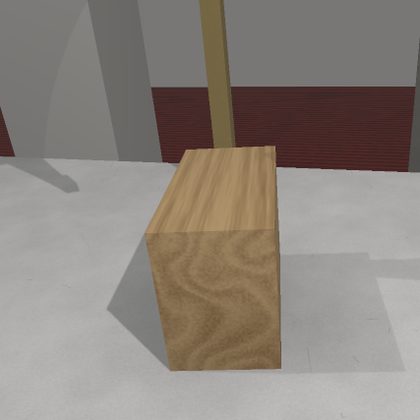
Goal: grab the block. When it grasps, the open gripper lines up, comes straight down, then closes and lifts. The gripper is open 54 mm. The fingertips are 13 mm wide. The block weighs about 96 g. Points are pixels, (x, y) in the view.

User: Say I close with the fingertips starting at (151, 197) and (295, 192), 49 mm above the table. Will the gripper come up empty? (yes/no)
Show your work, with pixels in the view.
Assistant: Way in: clear.
The fingers overlap it by 6 mm from their tips.
Width at the pads: 38 mm
Once gripped, the pads press on it head-on.
Weight: about 96 g
Center of mass: (228, 246), 1 mm horizontally from the middle of where it's gripped
The pads can hold that.
Answer: no
